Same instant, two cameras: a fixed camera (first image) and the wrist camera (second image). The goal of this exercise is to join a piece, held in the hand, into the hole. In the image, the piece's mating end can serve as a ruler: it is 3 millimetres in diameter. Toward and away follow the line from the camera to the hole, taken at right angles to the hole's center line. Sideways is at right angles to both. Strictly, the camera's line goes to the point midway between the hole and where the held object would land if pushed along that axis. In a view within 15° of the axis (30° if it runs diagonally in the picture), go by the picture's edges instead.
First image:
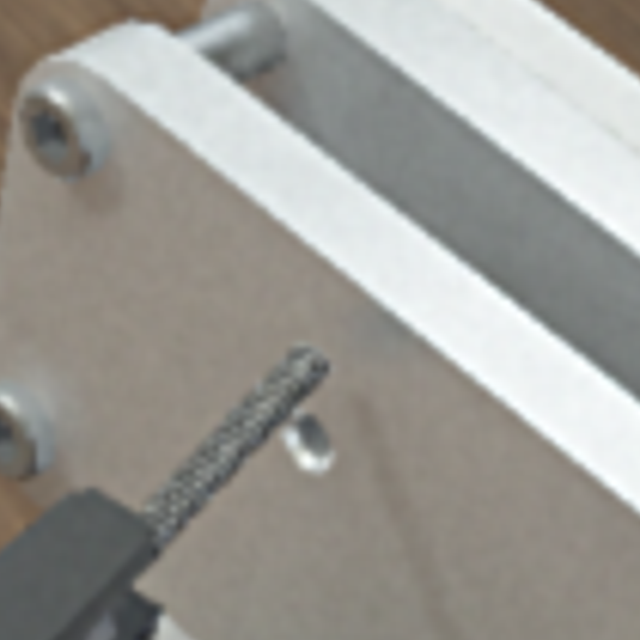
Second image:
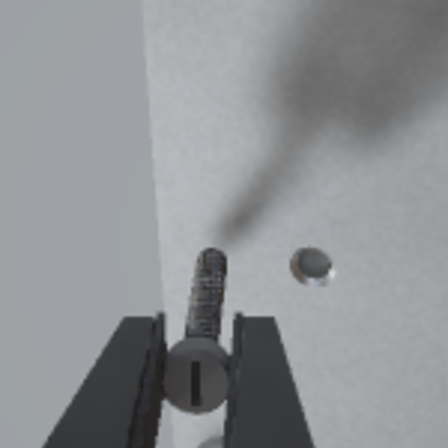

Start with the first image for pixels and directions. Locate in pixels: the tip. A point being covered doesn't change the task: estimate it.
(313, 357)
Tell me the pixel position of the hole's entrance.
(307, 440)
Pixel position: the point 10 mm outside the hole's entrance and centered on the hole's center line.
(193, 500)
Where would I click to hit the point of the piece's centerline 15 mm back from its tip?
(169, 510)
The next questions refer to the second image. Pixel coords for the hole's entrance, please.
(312, 267)
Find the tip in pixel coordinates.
(211, 261)
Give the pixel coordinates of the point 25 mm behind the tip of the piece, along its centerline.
(197, 373)
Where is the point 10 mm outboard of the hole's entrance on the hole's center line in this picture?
(287, 325)
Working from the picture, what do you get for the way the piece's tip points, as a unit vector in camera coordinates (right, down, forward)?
[0.00, -0.34, 0.94]
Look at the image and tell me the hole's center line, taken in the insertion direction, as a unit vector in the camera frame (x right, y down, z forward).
[0.23, -0.50, 0.83]
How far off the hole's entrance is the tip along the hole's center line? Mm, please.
2 mm
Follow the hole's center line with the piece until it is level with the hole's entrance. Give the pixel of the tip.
(218, 250)
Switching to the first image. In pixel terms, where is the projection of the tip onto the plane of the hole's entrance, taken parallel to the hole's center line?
(338, 344)
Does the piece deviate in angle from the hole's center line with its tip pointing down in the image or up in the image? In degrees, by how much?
up, 16 deg
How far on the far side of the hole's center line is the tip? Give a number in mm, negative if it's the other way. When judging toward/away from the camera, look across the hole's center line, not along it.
-8
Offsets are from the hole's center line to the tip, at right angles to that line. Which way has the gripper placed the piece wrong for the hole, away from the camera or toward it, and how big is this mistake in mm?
Toward the camera, 8 mm.
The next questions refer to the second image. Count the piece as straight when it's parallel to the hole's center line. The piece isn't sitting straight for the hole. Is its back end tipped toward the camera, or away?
Toward
